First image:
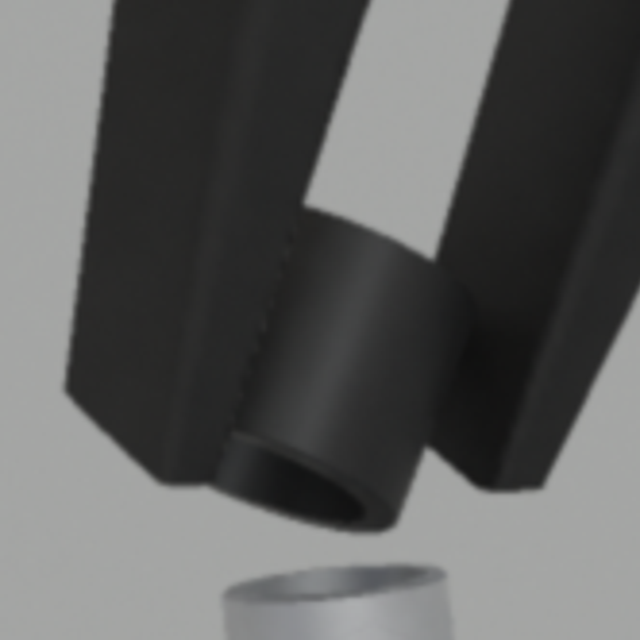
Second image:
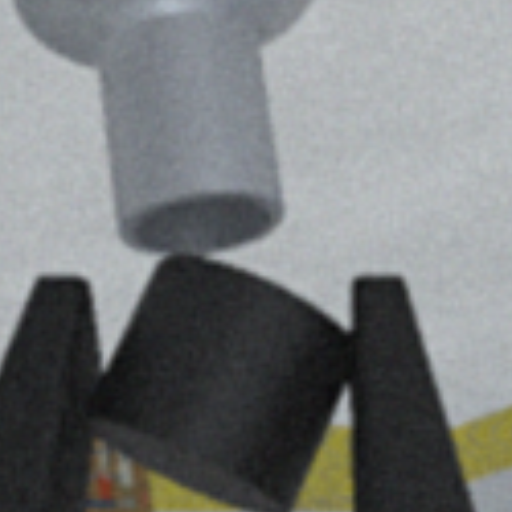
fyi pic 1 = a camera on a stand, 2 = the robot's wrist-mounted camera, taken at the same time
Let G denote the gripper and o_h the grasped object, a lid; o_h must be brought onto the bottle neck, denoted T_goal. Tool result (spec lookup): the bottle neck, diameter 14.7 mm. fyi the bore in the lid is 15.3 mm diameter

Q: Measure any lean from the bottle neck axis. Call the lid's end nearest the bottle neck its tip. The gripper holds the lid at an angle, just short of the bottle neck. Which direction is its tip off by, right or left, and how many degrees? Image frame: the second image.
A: Right, 32 degrees
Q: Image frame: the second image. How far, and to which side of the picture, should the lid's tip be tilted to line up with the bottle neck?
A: 32° to the left
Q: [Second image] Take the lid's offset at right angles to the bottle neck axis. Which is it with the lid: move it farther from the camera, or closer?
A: Move it closer to the camera, 2.2 mm.
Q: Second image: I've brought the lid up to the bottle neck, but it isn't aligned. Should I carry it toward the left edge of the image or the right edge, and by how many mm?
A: The left edge, 3.9 mm
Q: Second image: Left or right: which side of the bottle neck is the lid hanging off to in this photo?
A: right
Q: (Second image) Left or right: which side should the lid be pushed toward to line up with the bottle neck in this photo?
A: left
